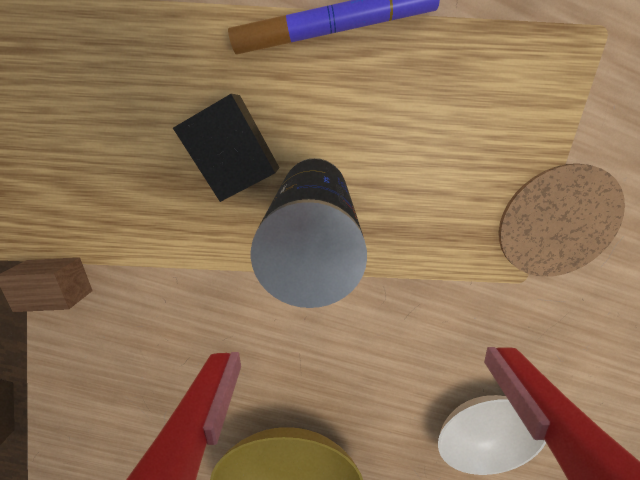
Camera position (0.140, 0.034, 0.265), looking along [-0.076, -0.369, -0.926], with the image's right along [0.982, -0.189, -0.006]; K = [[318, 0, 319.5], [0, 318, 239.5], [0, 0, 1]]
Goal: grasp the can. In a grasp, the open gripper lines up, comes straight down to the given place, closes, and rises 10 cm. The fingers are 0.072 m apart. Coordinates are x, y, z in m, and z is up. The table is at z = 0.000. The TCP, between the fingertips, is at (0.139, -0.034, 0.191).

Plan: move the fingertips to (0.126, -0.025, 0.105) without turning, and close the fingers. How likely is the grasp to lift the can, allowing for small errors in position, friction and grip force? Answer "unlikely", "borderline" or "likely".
likely

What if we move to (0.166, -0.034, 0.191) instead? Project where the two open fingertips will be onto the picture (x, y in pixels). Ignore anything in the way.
(330, 345) and (581, 340)

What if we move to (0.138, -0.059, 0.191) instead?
(256, 416) and (479, 413)

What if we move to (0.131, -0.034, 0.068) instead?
(272, 225) and (382, 222)

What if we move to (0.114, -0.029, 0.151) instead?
(201, 287) and (376, 283)

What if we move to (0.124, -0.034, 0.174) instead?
(210, 330) and (417, 325)
